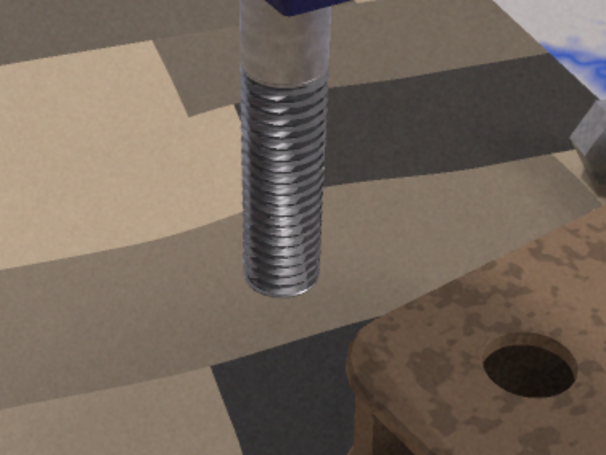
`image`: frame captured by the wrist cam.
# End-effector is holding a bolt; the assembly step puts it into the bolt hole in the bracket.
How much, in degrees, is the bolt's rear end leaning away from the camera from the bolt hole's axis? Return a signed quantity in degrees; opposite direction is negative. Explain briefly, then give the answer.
Leading end at (281, 274)
20 mm back along its center line: (283, 110)
If it were straight, that would be at (277, 105)
The difference has a component of 4.5 px toward the camera
At about 5.92 px/mm, that's 4.5 / 5.92 = 0.8 mm
Its rear end leans asin(0.8 / 20) = 2° that way, so its leading end points away from the camera
Answer: -2

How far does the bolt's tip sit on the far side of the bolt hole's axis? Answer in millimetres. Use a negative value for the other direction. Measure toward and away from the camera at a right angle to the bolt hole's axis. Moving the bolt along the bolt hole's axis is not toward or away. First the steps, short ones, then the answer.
Leading end at (281, 274), bolt hole at (529, 364)
Gap along the axis ≈ 1.9 mm
Pushed straight in, it lands at (281, 288)
Its miss has a component of 57.3 px away from the camera
Scale that way ≈ 6.82 px/mm
Offset = 57.3 / 6.82 = 8.4 mm
Answer: 8.4

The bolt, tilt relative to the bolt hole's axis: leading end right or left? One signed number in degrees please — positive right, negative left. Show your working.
Leading end at (281, 274)
20 mm back along its center line: (283, 110)
If it were straight, that would be at (277, 105)
The difference has a component of 7.4 px right
At about 10.95 px/mm, that's 7.4 / 10.95 = 0.7 mm
Its rear end leans asin(0.7 / 20) = 2° that way, so its leading end points left
Answer: -2

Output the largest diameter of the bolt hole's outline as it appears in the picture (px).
97 px

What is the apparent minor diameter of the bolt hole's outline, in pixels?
65 px

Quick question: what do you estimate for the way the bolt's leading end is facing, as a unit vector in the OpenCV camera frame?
[-0.02, 0.76, 0.65]

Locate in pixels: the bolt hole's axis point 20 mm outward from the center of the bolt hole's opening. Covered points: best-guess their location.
(558, 192)
